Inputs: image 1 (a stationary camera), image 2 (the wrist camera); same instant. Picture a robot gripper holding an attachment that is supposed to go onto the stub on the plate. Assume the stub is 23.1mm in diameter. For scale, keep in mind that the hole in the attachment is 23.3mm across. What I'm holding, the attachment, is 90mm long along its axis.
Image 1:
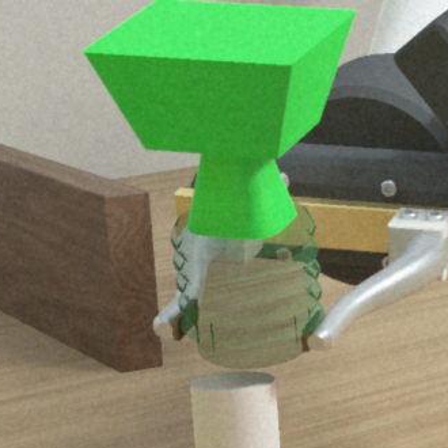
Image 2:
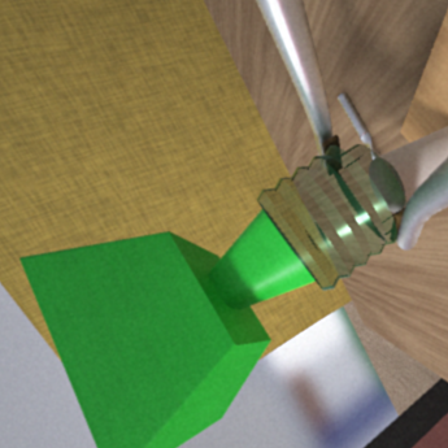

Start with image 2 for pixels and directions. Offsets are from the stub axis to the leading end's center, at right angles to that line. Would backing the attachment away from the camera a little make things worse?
No
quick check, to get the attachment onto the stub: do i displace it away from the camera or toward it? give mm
away from the camera, 10.1 mm
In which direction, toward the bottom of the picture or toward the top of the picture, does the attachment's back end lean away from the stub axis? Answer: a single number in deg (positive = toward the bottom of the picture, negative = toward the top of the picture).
8
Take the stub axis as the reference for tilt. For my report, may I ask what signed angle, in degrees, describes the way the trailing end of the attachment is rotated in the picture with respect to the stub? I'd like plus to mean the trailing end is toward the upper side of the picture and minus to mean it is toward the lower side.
-8°
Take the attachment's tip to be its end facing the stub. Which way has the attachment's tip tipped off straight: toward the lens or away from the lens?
Toward the lens, by 10°.
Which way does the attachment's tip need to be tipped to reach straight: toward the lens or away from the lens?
Away from the lens, by 10°.
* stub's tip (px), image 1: (232, 381)
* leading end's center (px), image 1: (255, 344)
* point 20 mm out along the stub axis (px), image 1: (227, 309)
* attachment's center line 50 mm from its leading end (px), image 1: (237, 174)
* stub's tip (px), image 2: (385, 186)
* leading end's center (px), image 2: (379, 184)
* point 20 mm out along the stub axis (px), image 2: (343, 206)
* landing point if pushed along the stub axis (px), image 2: (397, 176)
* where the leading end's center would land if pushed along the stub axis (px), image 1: (257, 373)
